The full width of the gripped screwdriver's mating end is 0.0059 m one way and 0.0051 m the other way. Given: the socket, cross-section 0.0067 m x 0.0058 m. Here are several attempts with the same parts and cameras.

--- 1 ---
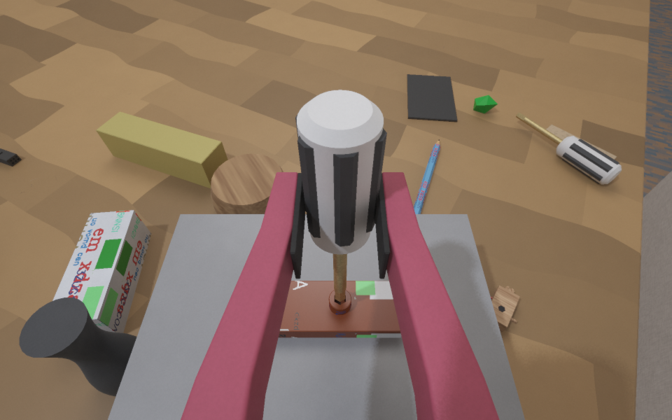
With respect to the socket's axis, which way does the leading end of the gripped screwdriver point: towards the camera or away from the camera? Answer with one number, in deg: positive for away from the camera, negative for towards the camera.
0
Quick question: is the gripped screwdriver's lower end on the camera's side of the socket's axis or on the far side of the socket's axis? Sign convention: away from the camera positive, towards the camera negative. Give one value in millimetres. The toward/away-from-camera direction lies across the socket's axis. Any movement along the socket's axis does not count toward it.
0
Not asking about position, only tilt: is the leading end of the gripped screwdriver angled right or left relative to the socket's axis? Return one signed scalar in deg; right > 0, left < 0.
0
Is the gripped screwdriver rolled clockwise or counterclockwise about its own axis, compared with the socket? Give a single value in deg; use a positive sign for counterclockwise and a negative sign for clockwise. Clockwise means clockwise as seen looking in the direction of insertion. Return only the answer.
0
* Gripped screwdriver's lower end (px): (340, 296)
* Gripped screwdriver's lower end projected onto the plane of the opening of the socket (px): (340, 298)

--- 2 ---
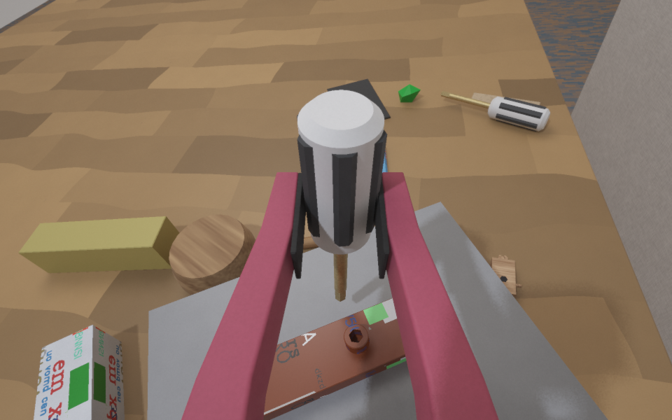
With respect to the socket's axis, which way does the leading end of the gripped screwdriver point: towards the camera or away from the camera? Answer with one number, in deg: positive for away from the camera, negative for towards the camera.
4
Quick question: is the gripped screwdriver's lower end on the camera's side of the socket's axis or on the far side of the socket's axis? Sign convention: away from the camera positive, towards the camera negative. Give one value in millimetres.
21
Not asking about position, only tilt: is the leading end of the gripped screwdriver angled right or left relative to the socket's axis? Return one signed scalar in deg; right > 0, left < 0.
-7
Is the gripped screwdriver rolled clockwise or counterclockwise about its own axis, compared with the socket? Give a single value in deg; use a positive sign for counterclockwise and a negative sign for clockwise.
-23
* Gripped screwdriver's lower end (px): (340, 296)
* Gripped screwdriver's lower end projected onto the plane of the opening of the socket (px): (340, 296)

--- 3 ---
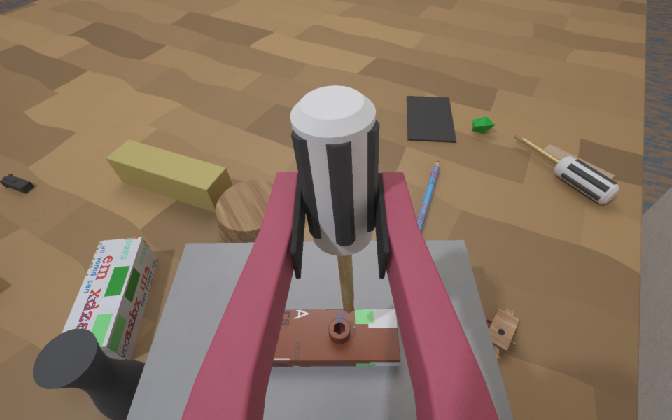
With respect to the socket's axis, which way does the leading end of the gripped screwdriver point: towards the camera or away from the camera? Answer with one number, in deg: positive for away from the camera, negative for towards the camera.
-3
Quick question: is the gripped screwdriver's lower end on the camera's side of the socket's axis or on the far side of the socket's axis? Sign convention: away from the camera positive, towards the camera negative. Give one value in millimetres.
3
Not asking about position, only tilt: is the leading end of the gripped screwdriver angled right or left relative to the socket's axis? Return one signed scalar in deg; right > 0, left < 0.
2
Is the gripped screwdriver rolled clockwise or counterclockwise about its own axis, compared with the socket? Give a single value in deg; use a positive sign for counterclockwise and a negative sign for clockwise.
0
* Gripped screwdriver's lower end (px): (348, 308)
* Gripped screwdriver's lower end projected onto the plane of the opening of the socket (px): (348, 322)

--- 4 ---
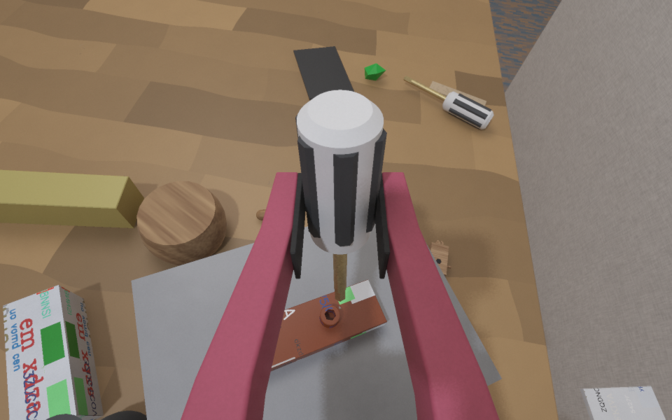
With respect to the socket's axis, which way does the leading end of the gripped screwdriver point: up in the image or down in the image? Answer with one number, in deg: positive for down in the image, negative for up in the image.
7
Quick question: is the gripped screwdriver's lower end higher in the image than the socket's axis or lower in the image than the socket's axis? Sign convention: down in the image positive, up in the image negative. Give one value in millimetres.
-2
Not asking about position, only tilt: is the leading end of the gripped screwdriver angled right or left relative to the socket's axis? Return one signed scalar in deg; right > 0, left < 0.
5
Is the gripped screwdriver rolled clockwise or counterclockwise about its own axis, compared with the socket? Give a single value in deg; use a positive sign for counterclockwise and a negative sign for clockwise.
-22
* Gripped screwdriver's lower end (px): (340, 296)
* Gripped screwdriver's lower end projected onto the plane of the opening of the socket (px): (335, 312)

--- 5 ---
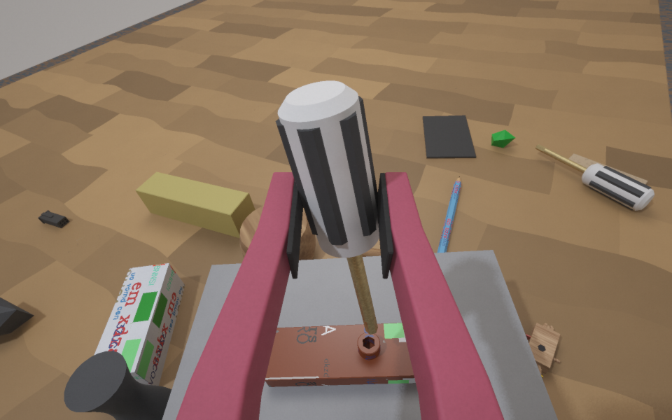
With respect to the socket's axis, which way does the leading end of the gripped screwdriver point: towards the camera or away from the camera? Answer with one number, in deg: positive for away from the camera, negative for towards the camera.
-7
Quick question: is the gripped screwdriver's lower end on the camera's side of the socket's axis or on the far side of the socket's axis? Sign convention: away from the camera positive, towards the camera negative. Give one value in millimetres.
-3
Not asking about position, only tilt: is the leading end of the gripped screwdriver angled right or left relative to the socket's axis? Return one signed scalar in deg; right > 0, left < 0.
5
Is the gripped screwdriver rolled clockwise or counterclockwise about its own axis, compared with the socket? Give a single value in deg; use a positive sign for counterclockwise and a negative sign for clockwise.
-19
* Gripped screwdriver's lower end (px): (371, 329)
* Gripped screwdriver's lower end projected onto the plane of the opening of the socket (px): (373, 347)

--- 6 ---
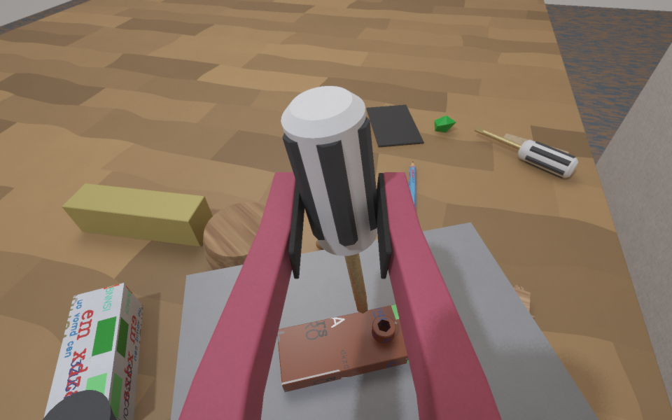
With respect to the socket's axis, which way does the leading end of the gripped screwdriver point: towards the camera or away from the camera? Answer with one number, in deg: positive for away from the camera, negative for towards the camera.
2
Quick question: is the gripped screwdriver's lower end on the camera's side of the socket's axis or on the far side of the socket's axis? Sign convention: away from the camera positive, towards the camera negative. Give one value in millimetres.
3
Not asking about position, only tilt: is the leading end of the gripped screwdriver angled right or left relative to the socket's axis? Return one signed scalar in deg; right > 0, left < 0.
7
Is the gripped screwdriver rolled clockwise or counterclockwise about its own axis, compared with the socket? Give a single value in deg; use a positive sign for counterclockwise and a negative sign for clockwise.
-12
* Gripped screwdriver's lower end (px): (362, 308)
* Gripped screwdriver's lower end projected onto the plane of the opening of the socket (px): (362, 317)

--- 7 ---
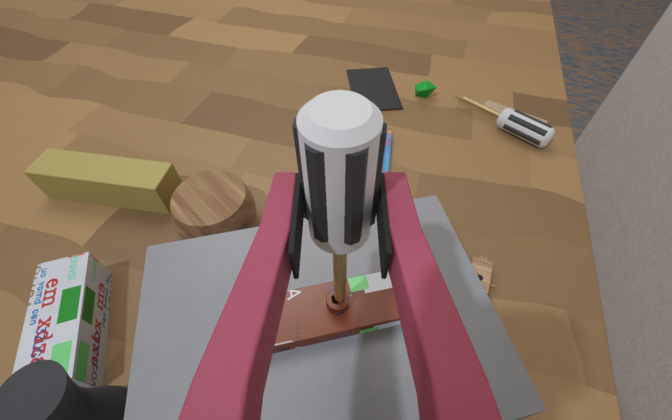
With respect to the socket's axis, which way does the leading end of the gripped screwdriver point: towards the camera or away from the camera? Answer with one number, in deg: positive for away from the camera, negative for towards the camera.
0
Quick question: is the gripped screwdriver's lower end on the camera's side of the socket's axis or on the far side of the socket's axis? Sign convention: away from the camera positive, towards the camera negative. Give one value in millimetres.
0
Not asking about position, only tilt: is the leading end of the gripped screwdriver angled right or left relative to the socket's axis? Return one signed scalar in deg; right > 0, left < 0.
0
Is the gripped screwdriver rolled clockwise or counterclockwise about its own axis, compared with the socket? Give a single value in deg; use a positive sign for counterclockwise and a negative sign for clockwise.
3
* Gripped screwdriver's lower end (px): (339, 296)
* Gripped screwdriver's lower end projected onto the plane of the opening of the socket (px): (339, 298)

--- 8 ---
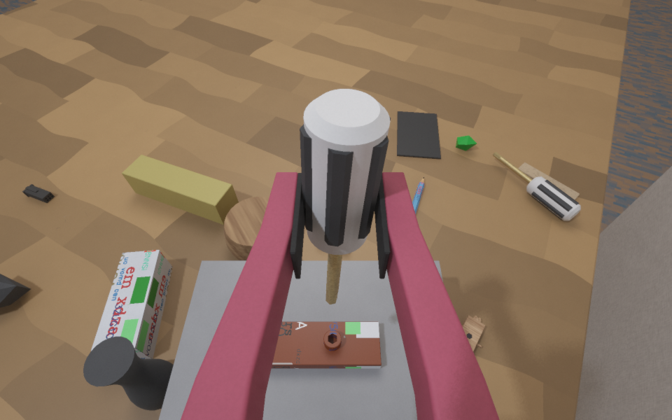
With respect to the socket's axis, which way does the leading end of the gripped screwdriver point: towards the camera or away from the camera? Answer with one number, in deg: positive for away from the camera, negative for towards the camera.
-2
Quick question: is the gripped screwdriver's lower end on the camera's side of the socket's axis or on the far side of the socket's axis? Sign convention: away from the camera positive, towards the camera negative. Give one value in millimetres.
-1
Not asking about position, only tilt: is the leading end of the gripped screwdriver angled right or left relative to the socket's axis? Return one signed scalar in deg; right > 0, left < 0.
-3
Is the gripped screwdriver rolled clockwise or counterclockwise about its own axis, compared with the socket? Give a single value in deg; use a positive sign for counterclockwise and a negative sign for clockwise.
-16
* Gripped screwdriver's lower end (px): (331, 299)
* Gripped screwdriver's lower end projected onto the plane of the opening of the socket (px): (333, 340)
